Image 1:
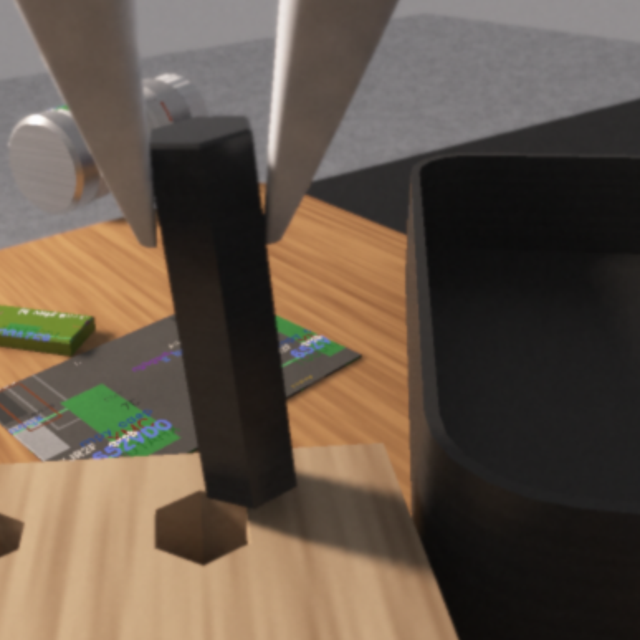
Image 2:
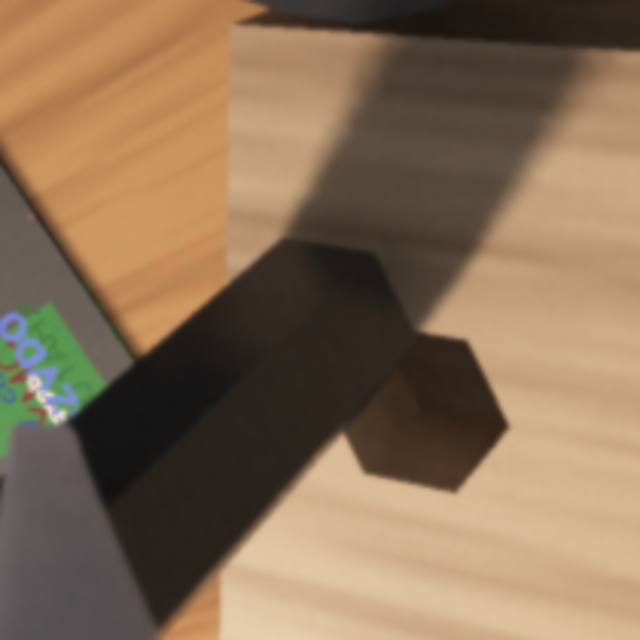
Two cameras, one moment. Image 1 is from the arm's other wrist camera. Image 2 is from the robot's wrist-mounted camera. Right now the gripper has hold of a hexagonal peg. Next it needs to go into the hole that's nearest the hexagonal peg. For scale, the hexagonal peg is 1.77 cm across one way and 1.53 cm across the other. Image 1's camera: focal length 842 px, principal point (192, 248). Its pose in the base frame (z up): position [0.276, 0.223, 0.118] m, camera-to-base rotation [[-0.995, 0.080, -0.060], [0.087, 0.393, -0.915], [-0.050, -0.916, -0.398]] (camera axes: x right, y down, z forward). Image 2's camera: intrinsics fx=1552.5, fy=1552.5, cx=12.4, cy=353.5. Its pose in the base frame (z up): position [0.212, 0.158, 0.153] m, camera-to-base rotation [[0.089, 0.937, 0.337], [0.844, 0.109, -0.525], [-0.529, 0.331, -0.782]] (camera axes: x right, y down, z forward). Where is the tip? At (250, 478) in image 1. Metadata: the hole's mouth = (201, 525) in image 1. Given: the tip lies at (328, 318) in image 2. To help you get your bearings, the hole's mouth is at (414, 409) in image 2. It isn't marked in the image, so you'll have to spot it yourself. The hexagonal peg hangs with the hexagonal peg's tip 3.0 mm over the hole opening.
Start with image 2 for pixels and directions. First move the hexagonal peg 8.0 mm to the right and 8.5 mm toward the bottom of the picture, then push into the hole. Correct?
Not yet. Swing the hexagonal peg's tail end 6° toward the top of the picture, pivoting on its tip. Then make that move, and guide it straight in.
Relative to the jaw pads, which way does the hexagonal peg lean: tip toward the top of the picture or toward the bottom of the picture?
up
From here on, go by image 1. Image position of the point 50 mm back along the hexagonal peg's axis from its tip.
(209, 206)
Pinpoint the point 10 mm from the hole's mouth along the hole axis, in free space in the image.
(198, 477)
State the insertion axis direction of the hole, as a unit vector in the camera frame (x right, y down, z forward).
[0.05, 0.92, 0.40]
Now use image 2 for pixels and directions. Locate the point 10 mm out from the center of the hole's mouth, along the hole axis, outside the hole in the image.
(377, 449)
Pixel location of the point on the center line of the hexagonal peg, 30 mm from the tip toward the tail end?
(174, 470)
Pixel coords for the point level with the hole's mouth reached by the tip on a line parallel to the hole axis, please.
(340, 308)
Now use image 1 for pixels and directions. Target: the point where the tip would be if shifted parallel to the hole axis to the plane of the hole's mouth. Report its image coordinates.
(250, 492)
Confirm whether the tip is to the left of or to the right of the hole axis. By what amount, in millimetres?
right, 8.6 mm
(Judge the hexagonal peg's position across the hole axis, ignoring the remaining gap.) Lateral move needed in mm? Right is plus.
-8.6 mm
